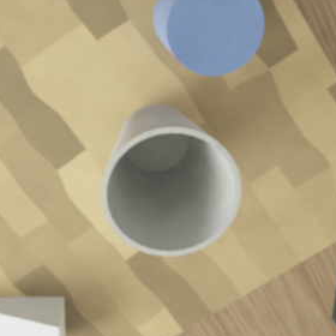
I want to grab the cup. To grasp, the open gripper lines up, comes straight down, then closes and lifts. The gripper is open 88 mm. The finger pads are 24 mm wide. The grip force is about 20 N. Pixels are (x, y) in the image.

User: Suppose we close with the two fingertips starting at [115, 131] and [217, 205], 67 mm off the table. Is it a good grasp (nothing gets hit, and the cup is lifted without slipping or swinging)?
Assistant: Yes
